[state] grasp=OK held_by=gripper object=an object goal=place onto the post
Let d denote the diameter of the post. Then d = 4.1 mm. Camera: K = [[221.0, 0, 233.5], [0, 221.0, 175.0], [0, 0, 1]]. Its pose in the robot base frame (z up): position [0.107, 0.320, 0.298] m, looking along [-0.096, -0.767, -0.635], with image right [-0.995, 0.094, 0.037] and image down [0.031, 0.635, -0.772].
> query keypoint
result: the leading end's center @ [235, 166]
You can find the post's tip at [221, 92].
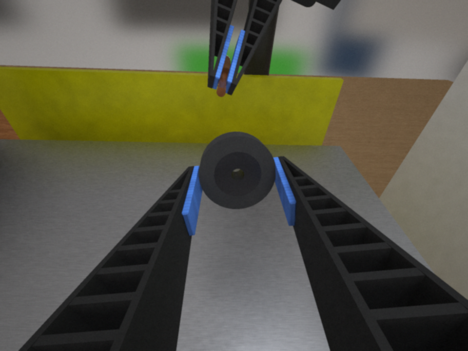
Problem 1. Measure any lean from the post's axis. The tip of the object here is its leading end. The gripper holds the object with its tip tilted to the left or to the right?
The tip is tilted to the left.
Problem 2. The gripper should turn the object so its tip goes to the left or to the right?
So the tip goes to the right.
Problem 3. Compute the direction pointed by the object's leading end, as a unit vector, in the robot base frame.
[-0.02, -0.95, -0.32]
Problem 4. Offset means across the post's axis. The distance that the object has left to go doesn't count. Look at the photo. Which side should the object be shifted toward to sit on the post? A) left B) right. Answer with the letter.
A
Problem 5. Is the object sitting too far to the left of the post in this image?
No
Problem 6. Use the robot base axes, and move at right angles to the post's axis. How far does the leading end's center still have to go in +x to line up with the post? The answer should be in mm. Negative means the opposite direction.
7.3
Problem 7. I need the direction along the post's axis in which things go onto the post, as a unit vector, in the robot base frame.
[-0.08, -0.99, -0.13]
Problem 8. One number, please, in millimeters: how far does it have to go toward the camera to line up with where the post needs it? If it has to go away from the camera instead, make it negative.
+34.2 mm
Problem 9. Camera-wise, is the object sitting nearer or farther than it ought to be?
farther
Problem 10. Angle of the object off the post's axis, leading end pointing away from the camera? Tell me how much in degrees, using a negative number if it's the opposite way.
11
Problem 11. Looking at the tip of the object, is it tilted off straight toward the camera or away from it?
Away
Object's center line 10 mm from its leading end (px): [237, 172]
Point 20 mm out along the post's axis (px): [219, 103]
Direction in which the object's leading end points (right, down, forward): [-0.08, -0.35, 0.93]
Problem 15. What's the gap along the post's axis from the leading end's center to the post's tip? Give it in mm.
Can't tell exactly from nearly end-on: probably 3 to 14 mm. A look from the side would help.
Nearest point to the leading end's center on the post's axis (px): [220, 95]
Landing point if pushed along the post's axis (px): [235, 159]
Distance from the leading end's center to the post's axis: 34.9 mm
